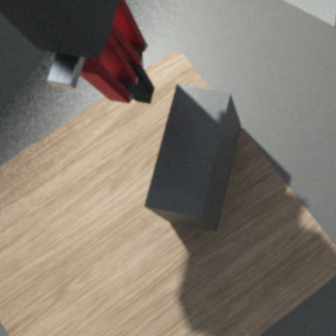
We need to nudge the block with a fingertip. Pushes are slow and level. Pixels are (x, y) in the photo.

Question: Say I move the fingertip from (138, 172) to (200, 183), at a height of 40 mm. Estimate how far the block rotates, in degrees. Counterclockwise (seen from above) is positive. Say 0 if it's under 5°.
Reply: 32
